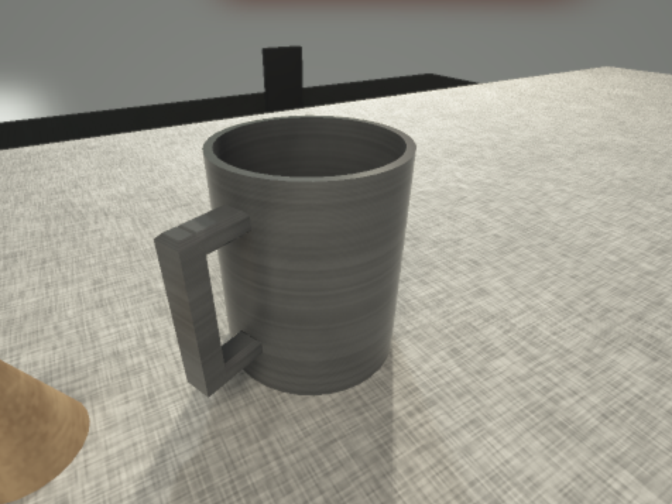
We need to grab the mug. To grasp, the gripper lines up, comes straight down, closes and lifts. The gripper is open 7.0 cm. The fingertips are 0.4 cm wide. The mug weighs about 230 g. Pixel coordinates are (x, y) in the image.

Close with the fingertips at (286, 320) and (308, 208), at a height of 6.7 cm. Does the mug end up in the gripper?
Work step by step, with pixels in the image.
Way in: clear.
The fingers overlap it by 2.9 cm from their tips.
Width at the pads: 0.3 cm
Once gripped, the pads press on it head-on.
Weight: about 230 g
Center of mass: (302, 267), 3.2 cm horizontally from the middle of where it's gripped
The pads can hold that.
Answer: Yes
